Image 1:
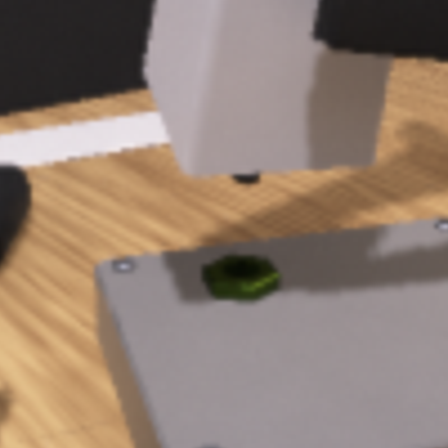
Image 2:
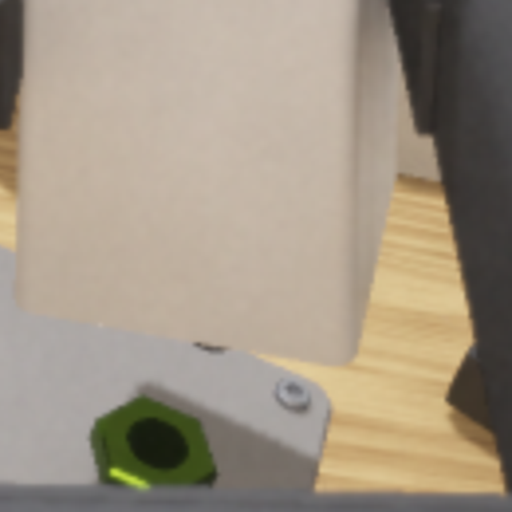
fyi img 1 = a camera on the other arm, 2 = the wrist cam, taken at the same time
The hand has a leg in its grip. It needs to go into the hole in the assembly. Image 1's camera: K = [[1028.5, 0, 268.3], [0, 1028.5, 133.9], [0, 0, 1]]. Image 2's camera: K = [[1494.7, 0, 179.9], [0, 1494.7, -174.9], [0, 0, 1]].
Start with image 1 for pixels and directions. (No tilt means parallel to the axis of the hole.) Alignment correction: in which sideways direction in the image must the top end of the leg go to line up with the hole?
Left

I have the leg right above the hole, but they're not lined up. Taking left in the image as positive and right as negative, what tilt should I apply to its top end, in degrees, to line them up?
8°

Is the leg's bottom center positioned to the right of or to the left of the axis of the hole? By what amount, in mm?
1 mm right

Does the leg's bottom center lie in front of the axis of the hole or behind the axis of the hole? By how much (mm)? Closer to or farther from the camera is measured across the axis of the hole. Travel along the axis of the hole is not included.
2 mm behind

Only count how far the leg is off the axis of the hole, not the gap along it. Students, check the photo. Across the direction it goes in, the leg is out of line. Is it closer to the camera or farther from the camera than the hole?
Farther

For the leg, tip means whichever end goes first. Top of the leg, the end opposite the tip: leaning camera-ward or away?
Camera-ward

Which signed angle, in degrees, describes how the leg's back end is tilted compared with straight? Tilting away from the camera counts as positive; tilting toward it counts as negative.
-15°

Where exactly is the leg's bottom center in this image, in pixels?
(244, 175)

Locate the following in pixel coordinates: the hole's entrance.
(241, 269)

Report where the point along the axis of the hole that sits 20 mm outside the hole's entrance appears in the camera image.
(242, 168)

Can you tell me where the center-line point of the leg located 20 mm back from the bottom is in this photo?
(261, 82)

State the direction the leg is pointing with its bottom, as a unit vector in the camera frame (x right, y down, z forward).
[-0.15, 0.82, 0.55]

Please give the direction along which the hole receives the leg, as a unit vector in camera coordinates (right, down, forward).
[-0.01, 0.95, 0.32]

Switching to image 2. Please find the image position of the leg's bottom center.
(215, 334)

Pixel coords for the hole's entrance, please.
(157, 443)

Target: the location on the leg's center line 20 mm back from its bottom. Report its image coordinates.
(217, 178)

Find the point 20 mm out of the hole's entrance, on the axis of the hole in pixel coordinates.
(210, 309)

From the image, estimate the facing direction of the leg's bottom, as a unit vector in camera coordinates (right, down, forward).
[0.00, 0.93, 0.37]

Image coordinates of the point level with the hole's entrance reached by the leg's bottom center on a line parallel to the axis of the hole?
(167, 455)

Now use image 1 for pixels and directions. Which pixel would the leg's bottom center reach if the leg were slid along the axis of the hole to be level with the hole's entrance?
(244, 265)
